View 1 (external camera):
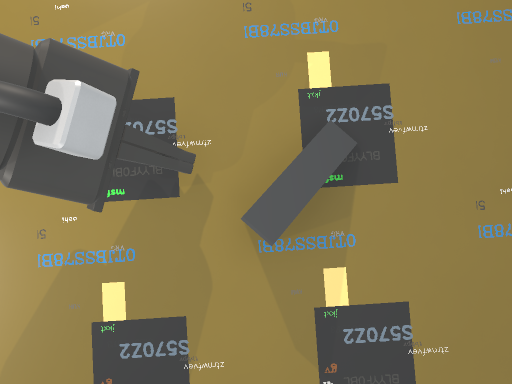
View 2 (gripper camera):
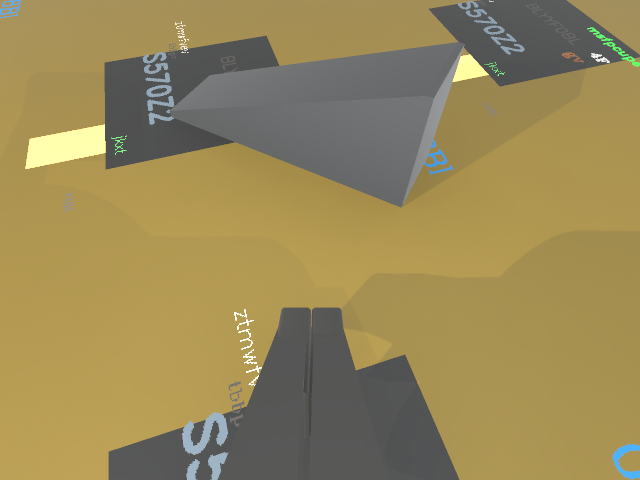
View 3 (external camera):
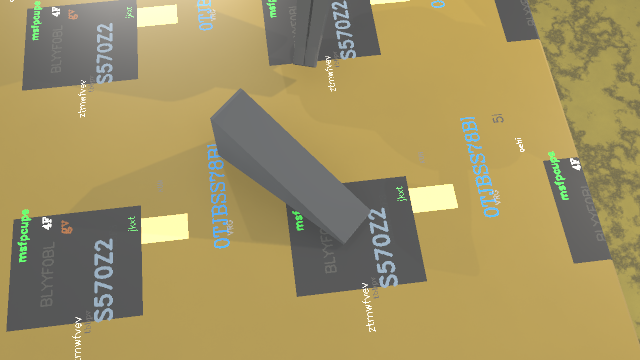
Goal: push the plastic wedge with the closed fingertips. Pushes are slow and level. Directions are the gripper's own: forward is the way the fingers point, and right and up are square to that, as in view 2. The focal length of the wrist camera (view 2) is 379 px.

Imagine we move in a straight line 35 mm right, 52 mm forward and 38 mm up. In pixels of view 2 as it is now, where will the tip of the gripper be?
[416, 144]

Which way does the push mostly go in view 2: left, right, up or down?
up

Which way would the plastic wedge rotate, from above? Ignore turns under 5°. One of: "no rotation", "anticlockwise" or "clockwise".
anticlockwise

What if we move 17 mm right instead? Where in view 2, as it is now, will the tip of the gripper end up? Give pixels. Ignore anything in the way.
[381, 325]

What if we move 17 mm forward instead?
[312, 292]
